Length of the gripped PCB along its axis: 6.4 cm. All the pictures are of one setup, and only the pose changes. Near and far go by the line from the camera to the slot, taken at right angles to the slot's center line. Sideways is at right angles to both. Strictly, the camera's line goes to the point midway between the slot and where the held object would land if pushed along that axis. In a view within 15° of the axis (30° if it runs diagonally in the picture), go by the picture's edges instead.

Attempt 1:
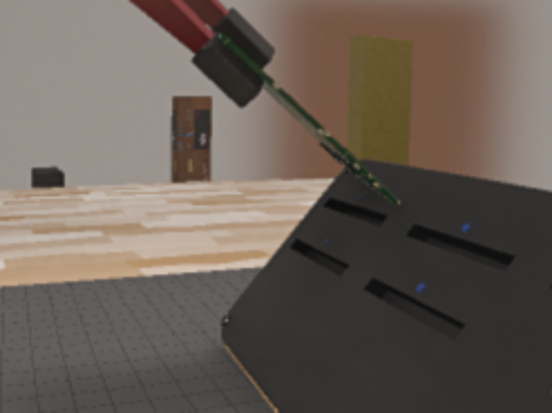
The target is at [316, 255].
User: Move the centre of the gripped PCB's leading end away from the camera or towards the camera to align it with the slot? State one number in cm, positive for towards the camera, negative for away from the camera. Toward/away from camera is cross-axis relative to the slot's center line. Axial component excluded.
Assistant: -0.09
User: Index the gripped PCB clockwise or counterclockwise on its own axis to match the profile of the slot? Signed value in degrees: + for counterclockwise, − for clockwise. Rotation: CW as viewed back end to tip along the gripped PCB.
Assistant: 11
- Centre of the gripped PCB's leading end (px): [376, 188]

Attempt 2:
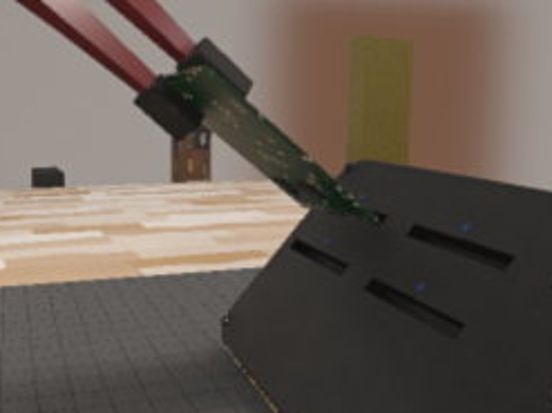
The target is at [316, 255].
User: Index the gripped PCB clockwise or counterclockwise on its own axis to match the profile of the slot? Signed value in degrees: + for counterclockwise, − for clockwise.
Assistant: -7
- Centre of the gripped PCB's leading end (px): [337, 213]

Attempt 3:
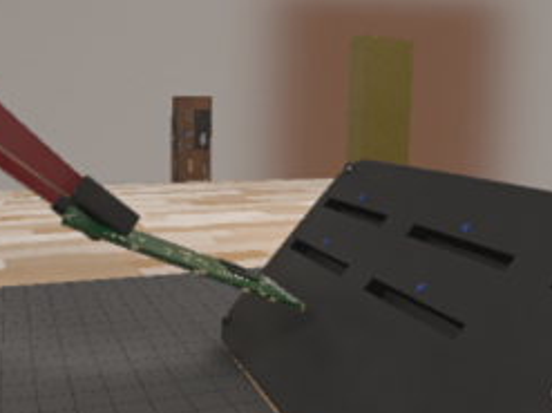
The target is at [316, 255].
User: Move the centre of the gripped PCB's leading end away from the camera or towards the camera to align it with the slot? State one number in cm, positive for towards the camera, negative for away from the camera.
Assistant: -0.75
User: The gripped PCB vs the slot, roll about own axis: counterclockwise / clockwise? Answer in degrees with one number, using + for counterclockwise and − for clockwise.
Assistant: 1
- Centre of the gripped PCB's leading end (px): [283, 292]

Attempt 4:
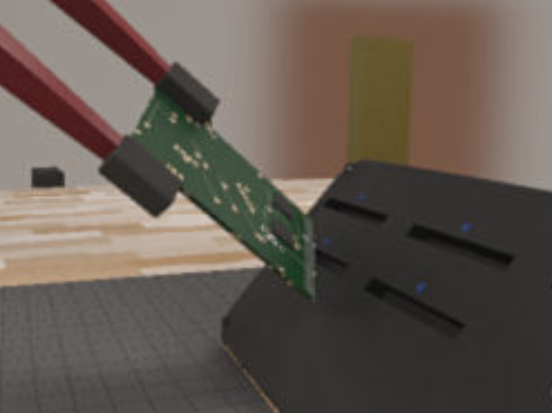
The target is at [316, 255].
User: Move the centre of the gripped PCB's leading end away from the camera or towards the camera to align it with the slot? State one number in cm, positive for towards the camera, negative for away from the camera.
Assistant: -0.32
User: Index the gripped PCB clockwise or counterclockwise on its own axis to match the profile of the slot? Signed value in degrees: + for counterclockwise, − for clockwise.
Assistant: 32
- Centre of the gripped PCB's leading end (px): [312, 258]
